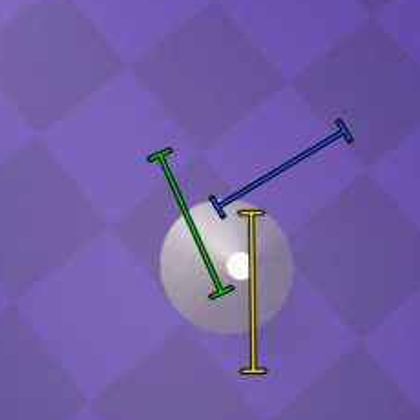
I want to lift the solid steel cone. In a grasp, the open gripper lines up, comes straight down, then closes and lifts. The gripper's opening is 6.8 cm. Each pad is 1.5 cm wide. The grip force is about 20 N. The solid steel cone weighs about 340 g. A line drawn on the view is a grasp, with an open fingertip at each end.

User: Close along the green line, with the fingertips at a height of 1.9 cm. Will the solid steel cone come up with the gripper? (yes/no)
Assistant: no
